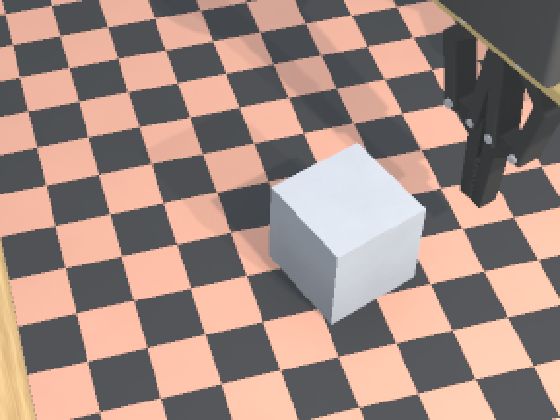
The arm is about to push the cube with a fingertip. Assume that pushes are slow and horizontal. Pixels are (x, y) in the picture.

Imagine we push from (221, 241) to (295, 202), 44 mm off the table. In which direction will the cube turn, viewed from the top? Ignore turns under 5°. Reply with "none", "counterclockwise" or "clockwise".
clockwise
